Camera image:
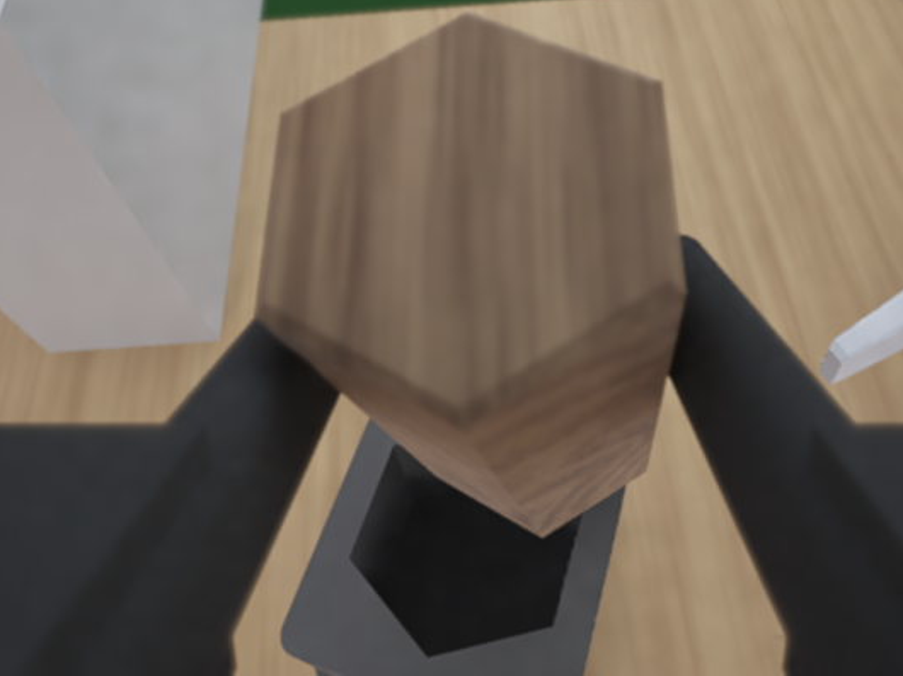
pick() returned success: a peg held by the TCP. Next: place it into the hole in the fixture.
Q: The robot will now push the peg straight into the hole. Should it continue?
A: Not yet. Tilt the peg's top 7° to the right and 7° further from the camera, pivoting on its bottom. Roll it 17° clockwise, as seen from its top. Move the peg 1.2 cm to the left and 1.7 cm nearer to the camera. Then guide it straight in.
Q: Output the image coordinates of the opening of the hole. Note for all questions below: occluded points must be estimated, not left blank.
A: (468, 530)
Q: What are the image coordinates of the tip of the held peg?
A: (539, 416)
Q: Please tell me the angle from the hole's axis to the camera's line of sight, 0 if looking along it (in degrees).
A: 14
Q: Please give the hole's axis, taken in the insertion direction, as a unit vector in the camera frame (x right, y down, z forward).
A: [0.01, 0.53, 0.85]
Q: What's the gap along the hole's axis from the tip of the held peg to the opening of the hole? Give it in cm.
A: Hard to tell when looking along the axis: probably 0.2 to 1.6 cm. A side view would settle it.
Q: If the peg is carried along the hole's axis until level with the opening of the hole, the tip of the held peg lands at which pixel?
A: (538, 429)
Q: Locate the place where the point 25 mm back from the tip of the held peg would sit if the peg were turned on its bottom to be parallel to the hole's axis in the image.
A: (545, 350)
